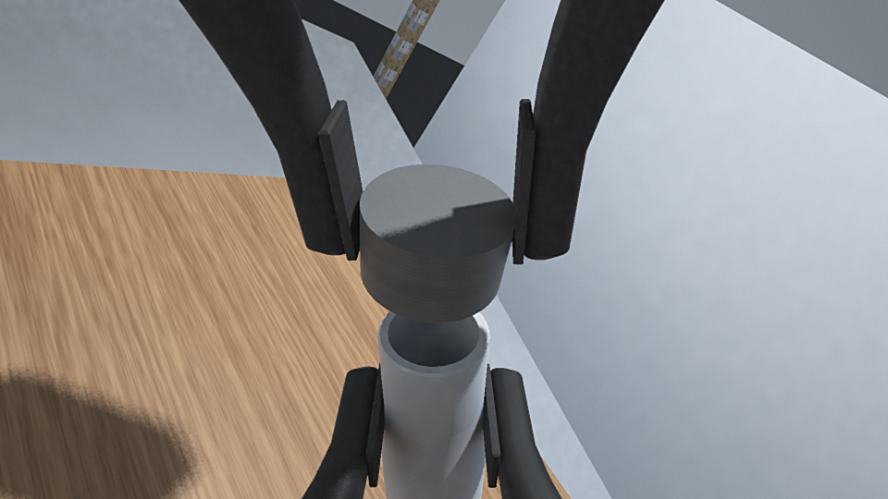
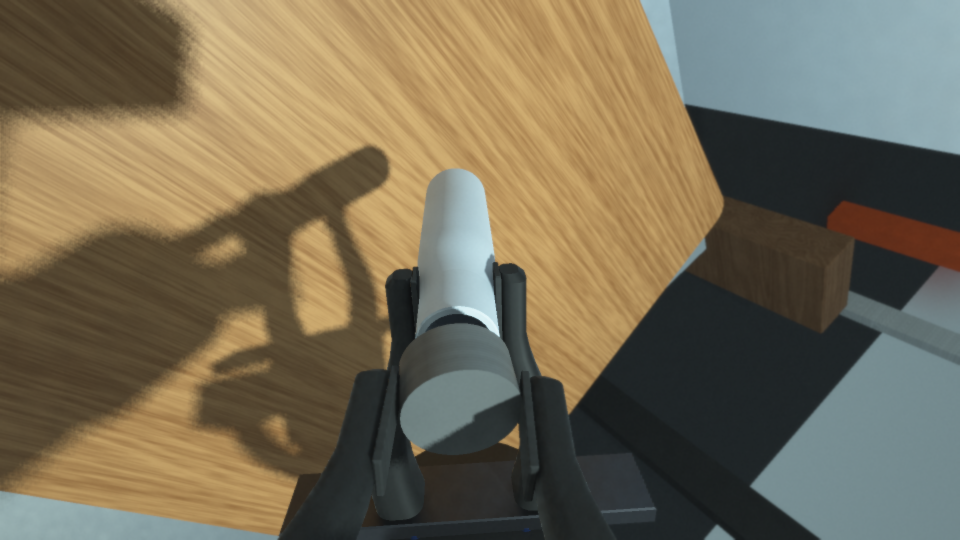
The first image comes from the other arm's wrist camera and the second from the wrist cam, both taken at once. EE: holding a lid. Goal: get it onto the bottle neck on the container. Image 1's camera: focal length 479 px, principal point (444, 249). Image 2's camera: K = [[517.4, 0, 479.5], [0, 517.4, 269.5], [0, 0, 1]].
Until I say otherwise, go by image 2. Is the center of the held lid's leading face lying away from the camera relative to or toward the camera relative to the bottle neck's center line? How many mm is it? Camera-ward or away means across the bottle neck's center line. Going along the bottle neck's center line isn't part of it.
2.6 mm toward

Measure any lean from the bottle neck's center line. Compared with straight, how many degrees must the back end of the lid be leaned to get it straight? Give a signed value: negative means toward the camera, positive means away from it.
-4.7°

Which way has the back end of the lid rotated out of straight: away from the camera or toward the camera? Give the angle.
Away from the camera, 4.7°

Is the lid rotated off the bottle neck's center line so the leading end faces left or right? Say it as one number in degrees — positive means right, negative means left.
-5.9

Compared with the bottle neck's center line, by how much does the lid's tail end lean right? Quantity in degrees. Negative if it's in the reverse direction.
5.9
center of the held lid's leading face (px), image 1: (430, 270)
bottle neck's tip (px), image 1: (433, 330)
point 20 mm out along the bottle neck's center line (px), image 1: (433, 235)
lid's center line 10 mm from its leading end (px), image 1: (437, 221)
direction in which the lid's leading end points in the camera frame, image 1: [-0.11, 0.75, 0.65]
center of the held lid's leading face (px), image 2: (454, 365)
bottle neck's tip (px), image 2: (457, 342)
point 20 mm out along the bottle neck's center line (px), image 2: (458, 405)
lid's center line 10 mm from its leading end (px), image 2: (460, 402)
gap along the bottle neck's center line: 11.3 mm
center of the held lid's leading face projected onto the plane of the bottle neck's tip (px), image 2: (454, 333)
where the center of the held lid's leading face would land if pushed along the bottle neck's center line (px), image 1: (431, 320)
